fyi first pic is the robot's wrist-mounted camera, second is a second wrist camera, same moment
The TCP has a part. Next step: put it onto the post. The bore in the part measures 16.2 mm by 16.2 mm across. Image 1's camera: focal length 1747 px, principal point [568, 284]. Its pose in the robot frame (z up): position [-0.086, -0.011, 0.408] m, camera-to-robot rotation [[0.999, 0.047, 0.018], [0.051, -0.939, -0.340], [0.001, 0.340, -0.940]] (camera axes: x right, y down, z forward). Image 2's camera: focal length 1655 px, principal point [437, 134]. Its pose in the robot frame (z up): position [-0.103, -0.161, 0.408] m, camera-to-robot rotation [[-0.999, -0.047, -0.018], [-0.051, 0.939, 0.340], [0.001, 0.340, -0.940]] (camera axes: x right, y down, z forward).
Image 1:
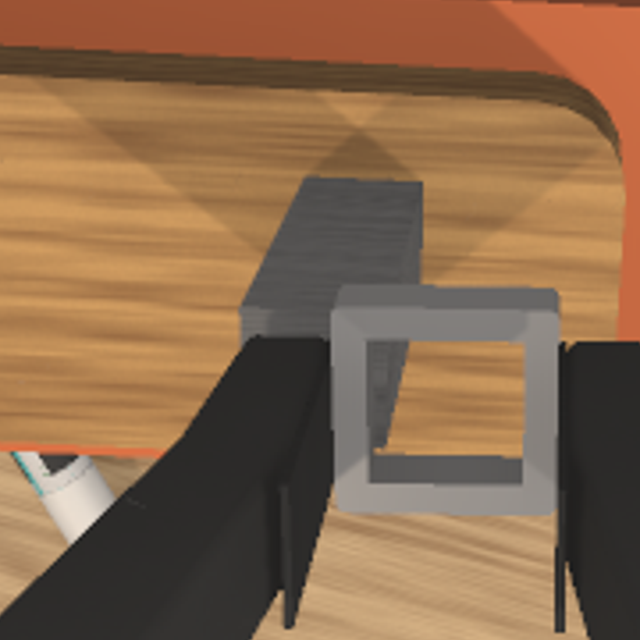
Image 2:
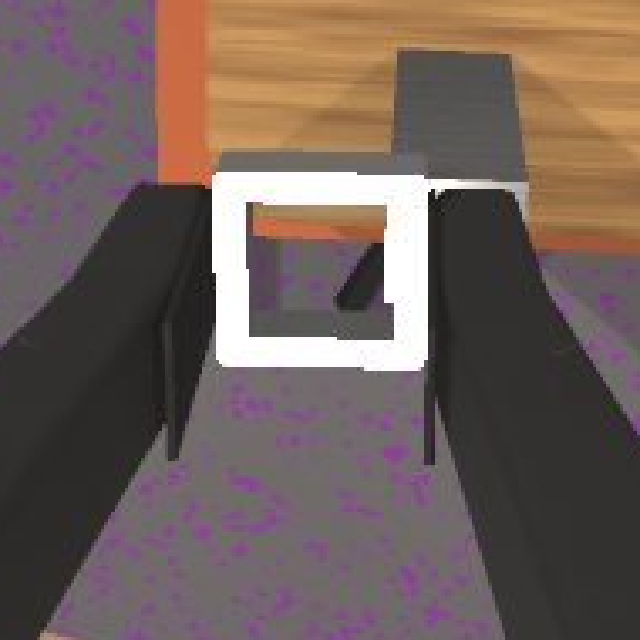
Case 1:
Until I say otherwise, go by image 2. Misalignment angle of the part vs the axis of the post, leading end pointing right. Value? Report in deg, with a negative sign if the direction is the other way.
0
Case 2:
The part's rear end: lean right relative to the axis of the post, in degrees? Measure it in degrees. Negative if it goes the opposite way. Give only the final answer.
0
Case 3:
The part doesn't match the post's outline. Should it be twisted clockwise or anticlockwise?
clockwise
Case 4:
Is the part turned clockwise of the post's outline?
No.
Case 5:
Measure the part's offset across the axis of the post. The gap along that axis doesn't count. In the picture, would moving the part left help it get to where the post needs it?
No
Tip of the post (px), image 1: [313, 379]
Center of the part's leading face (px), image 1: [449, 386]
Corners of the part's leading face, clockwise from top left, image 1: [338, 282], [560, 286], [556, 485], [343, 482]
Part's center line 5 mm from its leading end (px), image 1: [446, 405]
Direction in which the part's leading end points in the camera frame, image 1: [0.00, -0.34, 0.94]
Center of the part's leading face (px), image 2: [325, 246]
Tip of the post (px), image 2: [455, 243]
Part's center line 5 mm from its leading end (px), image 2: [322, 264]
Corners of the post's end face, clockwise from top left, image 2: [388, 176], [528, 182], [519, 309], [383, 302]
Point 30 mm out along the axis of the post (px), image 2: [458, 368]
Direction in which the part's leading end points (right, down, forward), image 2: [0.00, -0.34, 0.94]
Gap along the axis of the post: 1.3 mm
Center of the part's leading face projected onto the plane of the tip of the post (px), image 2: [325, 241]
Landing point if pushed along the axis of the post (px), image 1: [450, 381]
